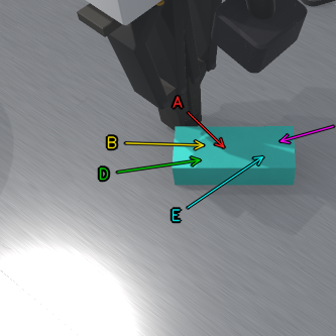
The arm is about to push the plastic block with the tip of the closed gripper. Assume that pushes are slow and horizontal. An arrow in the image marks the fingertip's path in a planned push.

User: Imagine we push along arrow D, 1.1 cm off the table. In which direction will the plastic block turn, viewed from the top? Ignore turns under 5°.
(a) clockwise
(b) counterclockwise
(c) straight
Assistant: c
